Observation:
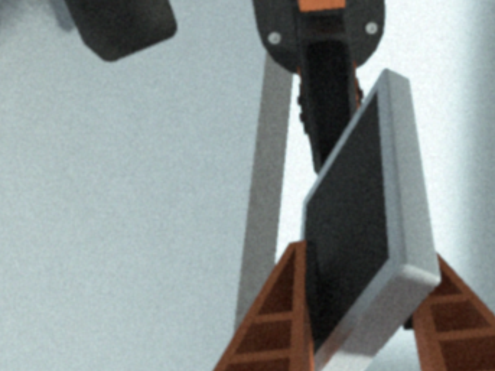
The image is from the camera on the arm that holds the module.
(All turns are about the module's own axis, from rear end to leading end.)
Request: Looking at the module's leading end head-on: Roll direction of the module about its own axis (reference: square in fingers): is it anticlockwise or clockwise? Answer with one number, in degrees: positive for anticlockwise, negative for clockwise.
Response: 32
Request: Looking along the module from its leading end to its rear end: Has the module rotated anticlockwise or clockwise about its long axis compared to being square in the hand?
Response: anticlockwise
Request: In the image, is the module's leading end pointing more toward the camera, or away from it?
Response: away
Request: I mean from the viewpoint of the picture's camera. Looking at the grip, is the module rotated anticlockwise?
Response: no
